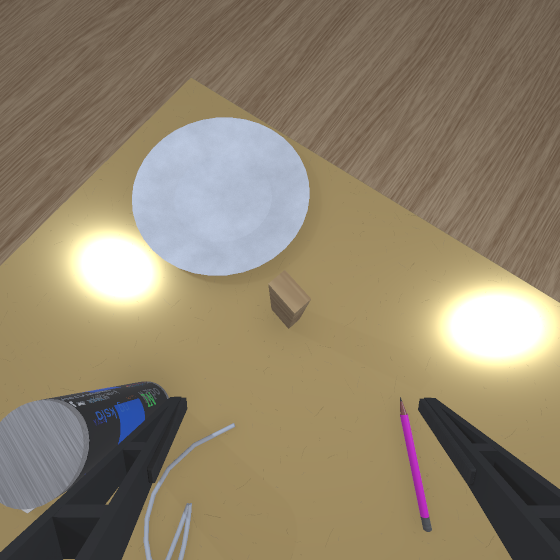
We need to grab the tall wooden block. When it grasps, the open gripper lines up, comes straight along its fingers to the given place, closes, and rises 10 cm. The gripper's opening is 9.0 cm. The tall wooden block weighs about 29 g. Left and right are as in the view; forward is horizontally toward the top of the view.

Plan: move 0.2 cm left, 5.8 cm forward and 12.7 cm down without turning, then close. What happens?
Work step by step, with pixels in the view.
Open fingertips: [234, 307] and [339, 307]
Their height above the table: 6.3 cm
Way in: clear.
The fingers overlap it by 2.9 cm from their tips.
Width at the pads: 2.3 cm
Once gripped, the pads press on it about 10° from head-on.
Weight: about 29 g
Center of mass: [287, 305]
The pads can hold that.
Answer: It's held firmly, and lifts cleanly.
